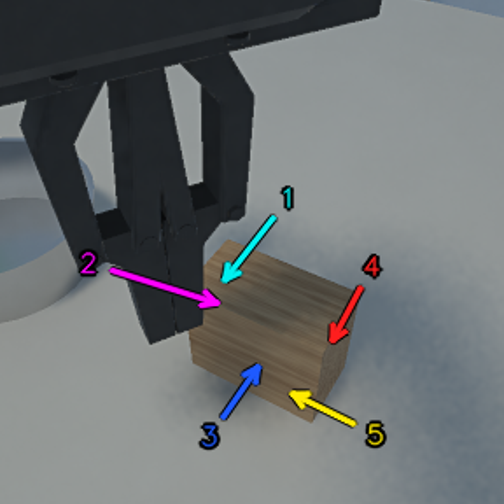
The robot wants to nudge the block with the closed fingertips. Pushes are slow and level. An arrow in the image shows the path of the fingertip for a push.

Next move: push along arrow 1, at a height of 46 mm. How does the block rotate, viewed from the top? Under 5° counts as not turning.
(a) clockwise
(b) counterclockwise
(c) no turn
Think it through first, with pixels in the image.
The push goes from (273, 217) to (224, 279).
In the image, it goes mostly down.
The center of mass is at (269, 330). Projected to the push's height, it's at (270, 307).
The push's line passes left of the center of mass.
Pushing down, left of the center of mass, turns it counterclockwise.
Answer: b
